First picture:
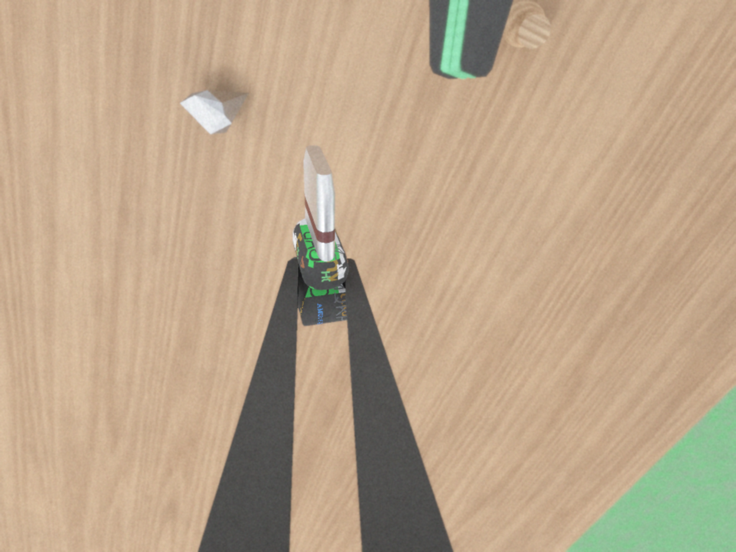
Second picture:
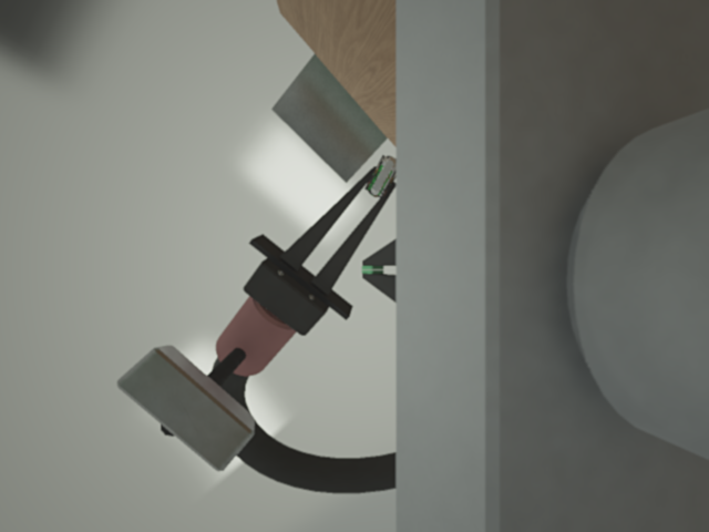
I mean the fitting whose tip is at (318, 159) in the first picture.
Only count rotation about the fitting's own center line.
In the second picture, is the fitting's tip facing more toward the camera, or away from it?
toward

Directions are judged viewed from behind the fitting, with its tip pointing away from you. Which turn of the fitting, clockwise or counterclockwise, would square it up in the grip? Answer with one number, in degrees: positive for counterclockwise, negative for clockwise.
11
